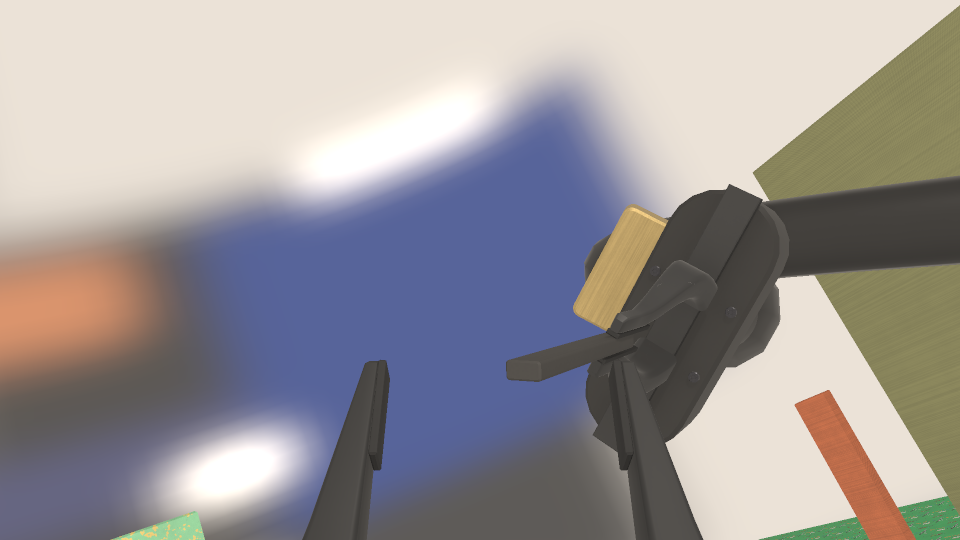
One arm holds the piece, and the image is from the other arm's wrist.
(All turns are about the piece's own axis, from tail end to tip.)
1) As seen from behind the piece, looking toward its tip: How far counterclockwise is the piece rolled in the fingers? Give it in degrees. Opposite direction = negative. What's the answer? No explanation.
-29
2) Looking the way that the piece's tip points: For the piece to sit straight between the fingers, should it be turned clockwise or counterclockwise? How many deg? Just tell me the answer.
29° counterclockwise
